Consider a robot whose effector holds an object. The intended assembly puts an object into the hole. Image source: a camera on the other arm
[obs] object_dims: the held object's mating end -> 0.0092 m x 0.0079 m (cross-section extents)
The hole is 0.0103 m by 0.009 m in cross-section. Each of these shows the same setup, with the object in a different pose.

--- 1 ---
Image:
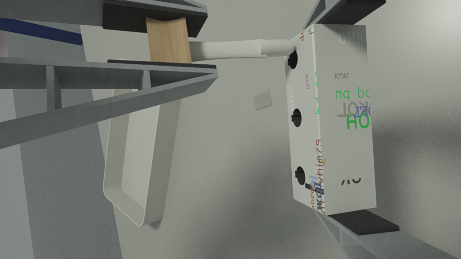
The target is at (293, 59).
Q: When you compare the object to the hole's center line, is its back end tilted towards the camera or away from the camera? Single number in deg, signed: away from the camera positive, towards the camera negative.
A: -1
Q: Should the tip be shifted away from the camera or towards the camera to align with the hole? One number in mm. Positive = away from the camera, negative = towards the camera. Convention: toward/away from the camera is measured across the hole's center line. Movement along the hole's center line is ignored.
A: 2
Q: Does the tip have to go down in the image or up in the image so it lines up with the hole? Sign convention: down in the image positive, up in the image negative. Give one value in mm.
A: 6

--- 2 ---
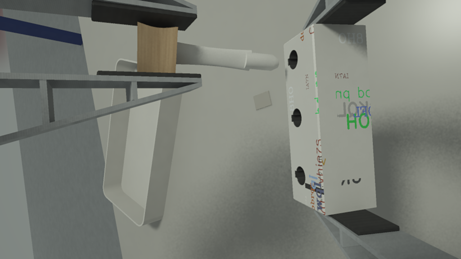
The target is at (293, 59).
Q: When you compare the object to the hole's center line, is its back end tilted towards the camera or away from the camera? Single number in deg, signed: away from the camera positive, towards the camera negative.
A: -1
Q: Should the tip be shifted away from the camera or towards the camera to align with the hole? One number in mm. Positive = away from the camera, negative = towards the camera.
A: -3
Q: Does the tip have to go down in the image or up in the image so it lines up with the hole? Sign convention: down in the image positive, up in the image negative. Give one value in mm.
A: -2

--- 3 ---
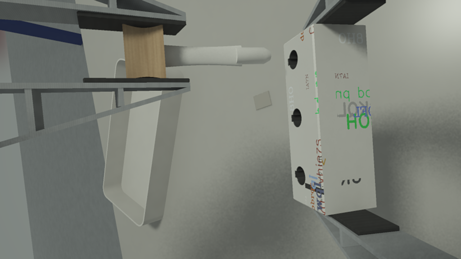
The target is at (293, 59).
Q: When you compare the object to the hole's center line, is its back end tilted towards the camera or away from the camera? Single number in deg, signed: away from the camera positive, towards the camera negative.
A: 0
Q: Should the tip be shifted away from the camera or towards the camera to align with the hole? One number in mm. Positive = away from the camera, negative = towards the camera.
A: -2
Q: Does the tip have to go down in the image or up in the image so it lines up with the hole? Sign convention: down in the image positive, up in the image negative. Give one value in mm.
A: 2

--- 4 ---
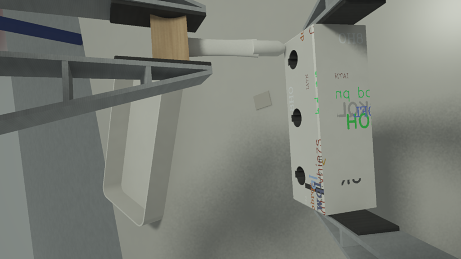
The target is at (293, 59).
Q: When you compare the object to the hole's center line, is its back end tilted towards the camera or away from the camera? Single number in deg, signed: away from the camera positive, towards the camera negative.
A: 0
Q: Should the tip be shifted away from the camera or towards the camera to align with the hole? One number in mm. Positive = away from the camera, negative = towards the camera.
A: -10
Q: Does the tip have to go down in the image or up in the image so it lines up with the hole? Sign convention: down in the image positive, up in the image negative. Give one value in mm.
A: 5

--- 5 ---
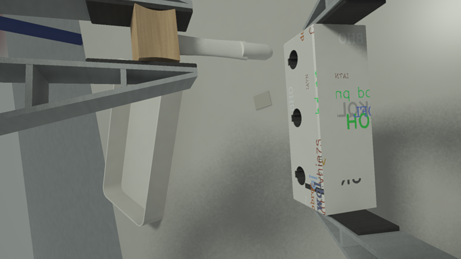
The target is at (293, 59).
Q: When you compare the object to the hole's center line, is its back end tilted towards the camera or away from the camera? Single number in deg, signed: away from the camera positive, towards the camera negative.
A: -11
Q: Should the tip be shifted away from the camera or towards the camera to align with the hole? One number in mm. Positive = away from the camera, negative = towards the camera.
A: -8
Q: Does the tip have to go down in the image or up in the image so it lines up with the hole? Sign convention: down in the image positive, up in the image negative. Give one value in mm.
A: 3

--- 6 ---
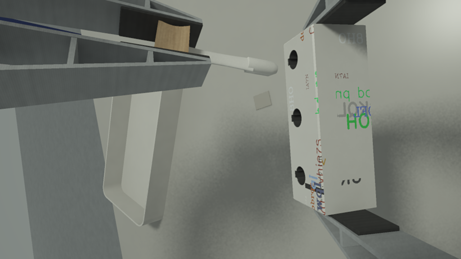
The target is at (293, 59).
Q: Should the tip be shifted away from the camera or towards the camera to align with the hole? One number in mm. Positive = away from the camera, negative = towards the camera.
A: -19
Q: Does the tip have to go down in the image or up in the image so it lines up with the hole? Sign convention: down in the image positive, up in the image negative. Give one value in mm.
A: -5

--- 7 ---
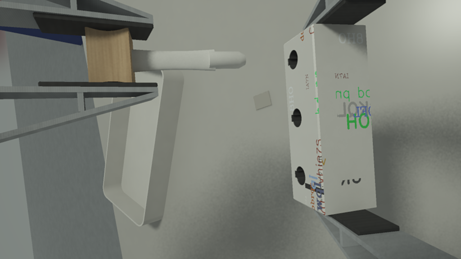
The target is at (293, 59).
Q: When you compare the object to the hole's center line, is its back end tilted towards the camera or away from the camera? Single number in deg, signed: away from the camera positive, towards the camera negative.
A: 0
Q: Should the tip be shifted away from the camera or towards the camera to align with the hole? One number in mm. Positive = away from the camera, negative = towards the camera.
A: 0
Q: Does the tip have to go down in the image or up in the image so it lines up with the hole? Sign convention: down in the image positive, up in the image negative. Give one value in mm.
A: 0

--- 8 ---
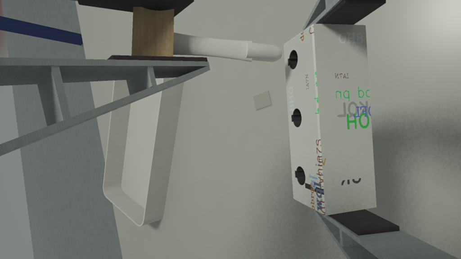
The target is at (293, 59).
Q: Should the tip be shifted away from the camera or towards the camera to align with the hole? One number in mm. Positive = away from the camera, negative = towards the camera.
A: 2
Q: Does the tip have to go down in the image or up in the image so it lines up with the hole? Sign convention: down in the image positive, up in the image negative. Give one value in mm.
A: 3
